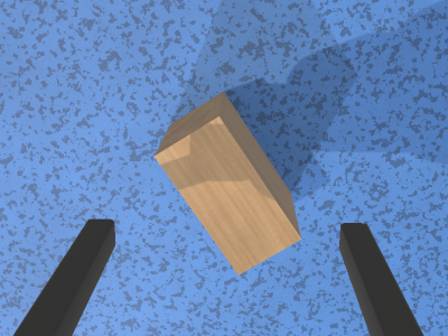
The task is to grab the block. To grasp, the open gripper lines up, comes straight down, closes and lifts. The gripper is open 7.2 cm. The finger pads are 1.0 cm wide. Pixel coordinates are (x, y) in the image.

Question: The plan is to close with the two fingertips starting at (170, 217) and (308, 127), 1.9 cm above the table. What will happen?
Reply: It's held firmly, and lifts cleanly.
